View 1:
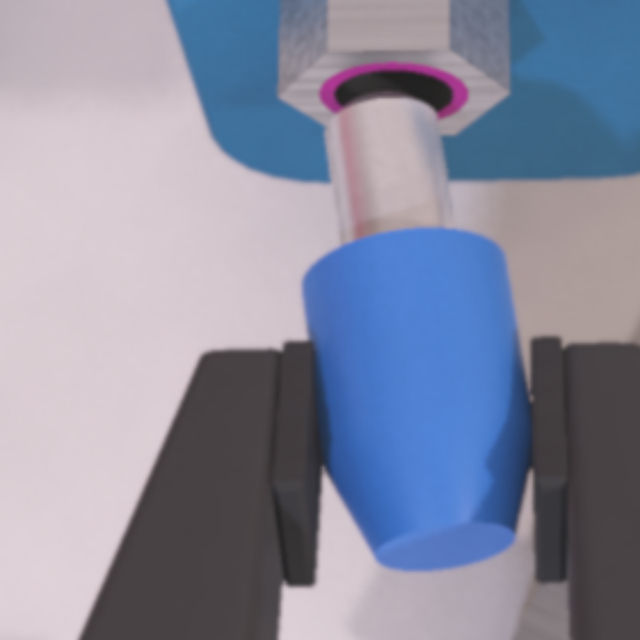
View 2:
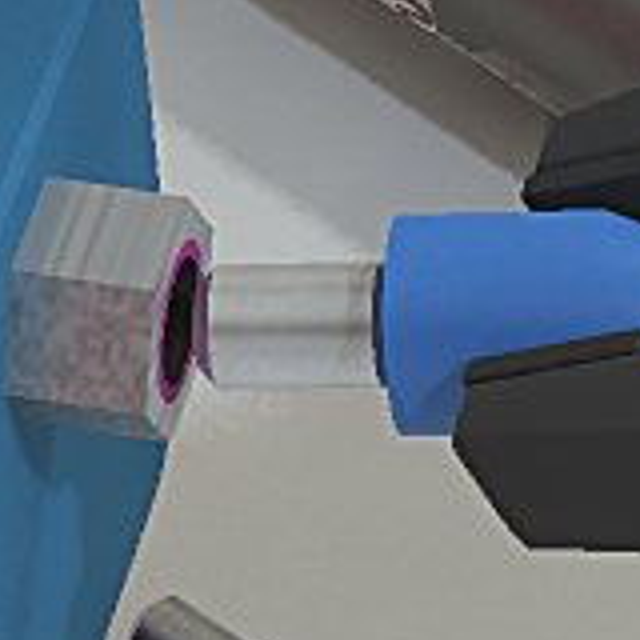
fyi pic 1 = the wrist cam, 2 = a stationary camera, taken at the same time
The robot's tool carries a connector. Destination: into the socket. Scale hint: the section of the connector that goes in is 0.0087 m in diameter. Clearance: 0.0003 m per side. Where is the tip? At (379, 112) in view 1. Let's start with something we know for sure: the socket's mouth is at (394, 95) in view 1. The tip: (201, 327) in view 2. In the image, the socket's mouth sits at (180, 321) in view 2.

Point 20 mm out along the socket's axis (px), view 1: (394, 340)
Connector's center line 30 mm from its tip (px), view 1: (434, 477)
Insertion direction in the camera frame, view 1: [-0.01, -0.94, 0.33]
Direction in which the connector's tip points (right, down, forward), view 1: [-0.15, -0.90, 0.41]
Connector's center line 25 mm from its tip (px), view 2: (559, 322)
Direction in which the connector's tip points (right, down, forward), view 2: [-0.99, 0.01, 0.10]
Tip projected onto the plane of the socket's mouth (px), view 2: (175, 323)
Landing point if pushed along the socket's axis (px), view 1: (379, 90)
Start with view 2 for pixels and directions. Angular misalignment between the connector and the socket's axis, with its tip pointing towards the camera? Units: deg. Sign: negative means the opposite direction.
+1.5
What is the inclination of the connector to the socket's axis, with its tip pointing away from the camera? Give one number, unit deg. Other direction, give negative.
-1.5
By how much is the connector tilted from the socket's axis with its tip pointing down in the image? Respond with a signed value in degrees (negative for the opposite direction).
+9.3
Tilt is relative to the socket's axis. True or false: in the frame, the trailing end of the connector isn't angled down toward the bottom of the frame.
True
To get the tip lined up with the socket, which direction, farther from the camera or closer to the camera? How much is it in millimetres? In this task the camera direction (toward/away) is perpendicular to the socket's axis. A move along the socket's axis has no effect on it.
Farther, 1.4 mm
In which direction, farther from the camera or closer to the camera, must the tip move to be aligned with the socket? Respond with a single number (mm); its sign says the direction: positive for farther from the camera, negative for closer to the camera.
+1.4
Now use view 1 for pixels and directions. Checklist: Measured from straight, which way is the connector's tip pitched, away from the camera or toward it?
The tip is pitched 5.5° away from the camera.
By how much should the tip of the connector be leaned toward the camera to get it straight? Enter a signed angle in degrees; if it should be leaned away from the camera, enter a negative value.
5.5°
